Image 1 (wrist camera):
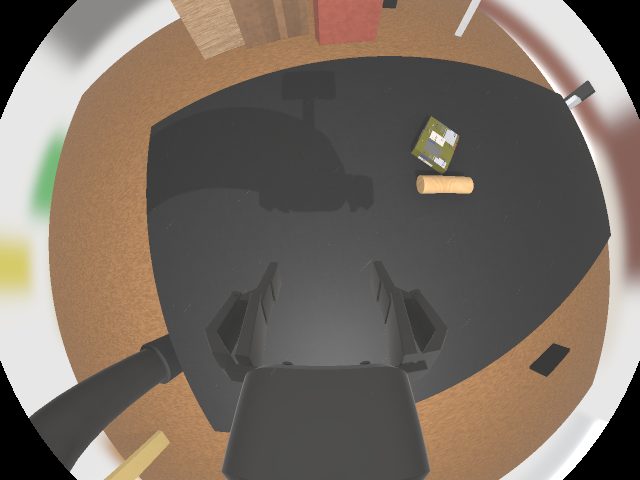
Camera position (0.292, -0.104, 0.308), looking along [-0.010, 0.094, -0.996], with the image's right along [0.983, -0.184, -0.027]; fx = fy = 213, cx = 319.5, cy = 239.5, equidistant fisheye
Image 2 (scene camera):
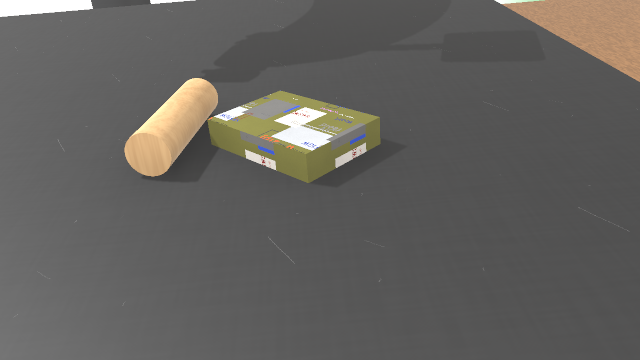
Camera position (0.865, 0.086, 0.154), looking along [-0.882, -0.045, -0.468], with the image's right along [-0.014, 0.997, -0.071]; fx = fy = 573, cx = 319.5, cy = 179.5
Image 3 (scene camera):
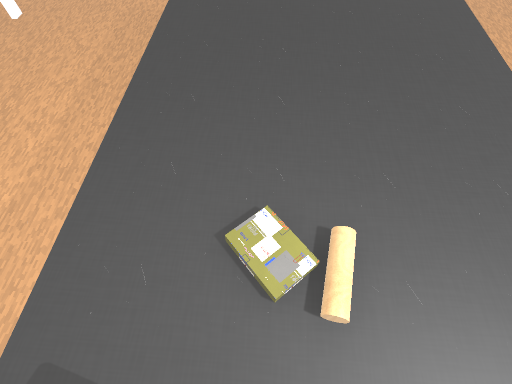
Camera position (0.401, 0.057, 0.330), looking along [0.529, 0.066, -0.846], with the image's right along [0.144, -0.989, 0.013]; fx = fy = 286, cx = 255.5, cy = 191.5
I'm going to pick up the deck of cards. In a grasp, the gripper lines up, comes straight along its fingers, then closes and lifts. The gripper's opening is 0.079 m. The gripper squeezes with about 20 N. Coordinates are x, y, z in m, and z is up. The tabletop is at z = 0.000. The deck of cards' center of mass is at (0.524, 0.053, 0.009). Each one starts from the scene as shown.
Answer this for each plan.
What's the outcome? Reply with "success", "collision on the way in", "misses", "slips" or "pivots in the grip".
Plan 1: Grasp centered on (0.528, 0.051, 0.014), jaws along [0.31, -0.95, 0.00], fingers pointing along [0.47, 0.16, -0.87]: collision on the way in
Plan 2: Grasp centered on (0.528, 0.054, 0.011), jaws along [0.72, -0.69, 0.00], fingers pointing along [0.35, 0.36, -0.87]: success
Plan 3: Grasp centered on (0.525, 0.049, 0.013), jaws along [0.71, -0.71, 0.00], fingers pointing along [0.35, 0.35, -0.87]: success
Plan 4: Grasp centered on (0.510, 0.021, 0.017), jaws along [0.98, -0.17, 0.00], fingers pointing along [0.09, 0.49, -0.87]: slips
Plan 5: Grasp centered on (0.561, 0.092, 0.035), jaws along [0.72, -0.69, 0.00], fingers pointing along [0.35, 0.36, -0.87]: misses
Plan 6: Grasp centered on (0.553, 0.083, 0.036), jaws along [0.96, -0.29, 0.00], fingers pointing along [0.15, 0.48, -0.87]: misses
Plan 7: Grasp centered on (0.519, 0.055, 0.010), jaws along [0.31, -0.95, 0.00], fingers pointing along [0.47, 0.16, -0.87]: collision on the way in
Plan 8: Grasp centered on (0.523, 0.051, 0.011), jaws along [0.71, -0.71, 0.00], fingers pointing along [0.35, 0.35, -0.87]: success
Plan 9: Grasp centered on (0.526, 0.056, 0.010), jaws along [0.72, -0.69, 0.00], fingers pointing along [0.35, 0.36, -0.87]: success
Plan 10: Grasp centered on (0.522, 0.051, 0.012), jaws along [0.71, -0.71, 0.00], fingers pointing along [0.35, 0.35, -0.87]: success
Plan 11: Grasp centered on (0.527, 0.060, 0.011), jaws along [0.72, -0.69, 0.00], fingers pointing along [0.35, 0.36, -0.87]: success
